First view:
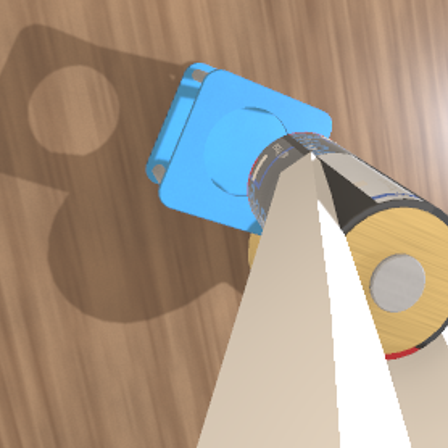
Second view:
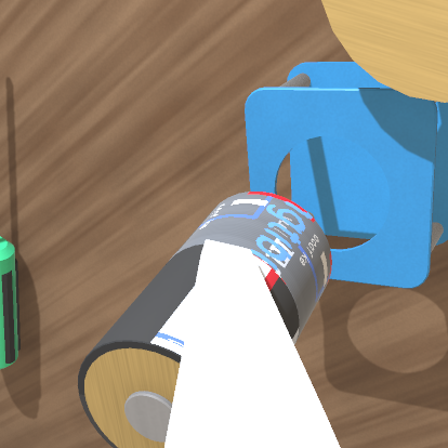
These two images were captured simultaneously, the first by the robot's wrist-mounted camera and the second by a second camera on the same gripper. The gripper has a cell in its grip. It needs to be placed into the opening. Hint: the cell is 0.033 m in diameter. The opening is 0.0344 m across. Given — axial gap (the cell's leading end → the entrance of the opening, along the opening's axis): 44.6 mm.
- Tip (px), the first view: (300, 185)
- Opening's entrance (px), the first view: (248, 152)
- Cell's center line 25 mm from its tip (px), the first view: (329, 214)
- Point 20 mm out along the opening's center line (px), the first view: (266, 165)
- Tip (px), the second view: (265, 253)
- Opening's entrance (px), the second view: (330, 195)
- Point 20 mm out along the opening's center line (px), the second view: (305, 221)
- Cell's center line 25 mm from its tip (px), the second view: (227, 309)
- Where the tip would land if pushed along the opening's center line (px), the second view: (327, 190)
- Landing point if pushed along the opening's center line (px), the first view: (252, 151)
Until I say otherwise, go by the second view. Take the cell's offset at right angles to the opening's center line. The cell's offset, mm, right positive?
-0.9 mm
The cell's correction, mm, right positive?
0.9 mm
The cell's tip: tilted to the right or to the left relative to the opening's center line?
Left
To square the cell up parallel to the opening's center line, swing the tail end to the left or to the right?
Left
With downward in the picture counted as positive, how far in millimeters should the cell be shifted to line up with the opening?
+1.3 mm
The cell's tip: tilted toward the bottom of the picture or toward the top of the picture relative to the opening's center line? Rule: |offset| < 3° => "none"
Up
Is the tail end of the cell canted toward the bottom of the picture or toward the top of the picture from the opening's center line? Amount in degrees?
5° down
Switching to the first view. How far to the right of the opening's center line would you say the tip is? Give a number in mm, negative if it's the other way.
1.6
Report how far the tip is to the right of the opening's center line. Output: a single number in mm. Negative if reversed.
1.6
